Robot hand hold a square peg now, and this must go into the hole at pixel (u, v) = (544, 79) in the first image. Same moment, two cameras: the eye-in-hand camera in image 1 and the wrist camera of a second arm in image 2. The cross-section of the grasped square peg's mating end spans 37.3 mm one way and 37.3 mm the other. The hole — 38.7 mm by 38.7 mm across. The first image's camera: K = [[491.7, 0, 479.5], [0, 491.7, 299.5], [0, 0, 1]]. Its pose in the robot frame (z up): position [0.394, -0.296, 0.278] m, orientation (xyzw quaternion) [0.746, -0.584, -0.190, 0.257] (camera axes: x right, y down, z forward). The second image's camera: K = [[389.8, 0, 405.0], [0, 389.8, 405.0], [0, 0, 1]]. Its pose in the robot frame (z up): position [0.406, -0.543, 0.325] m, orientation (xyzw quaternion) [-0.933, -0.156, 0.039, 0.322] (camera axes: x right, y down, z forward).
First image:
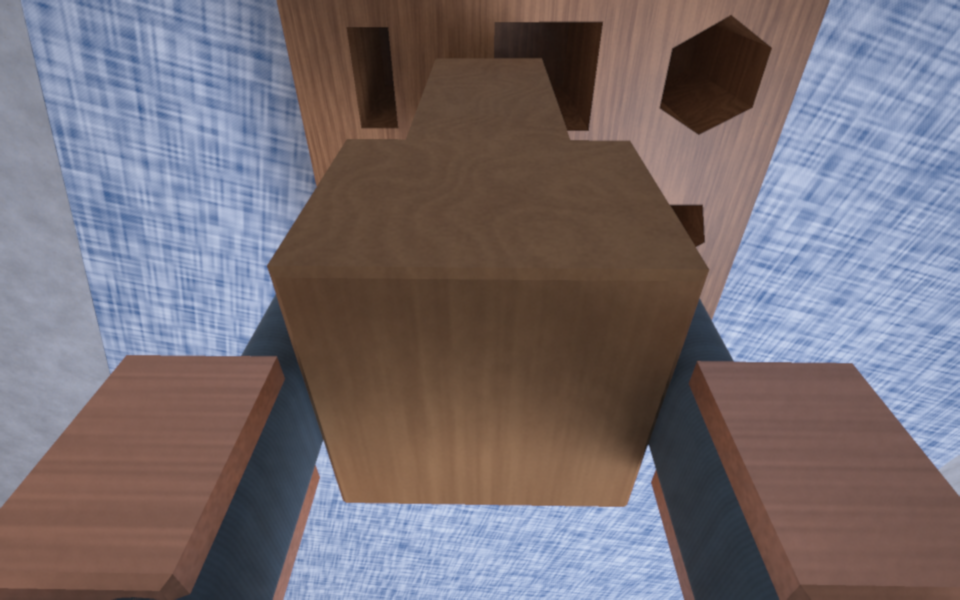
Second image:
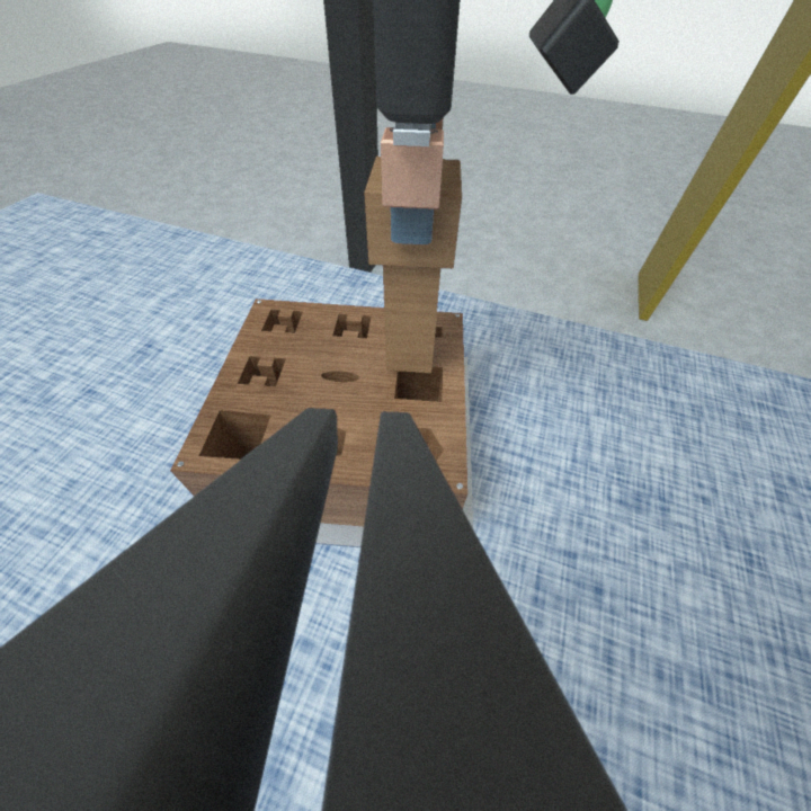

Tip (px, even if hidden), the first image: (488, 111)
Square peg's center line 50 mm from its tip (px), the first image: (487, 164)
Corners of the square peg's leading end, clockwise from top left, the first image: (439, 61), (537, 61), (531, 156), (444, 156)
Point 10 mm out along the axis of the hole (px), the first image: (547, 86)
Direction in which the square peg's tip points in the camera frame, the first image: [0.02, -0.62, 0.79]
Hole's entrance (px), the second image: (419, 382)
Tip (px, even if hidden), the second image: (410, 357)
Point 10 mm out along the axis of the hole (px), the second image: (420, 374)
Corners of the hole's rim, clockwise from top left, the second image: (398, 364), (442, 367), (442, 402), (394, 398)
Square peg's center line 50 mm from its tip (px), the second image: (411, 308)
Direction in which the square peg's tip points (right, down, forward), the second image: [-0.01, 0.64, 0.77]
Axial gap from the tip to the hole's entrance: 7.4 mm
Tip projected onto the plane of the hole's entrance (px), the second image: (409, 363)
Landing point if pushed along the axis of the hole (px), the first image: (487, 105)
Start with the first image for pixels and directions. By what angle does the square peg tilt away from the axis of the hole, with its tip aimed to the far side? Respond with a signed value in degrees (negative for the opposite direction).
-0.3
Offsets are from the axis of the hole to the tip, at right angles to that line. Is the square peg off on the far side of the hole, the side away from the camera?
Yes
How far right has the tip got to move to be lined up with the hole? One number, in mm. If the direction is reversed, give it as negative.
23.3
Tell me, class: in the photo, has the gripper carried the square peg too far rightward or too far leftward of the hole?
It has carried it too far leftward.
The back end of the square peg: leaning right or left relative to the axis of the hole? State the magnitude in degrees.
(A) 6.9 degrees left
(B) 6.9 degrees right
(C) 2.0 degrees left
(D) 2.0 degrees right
C
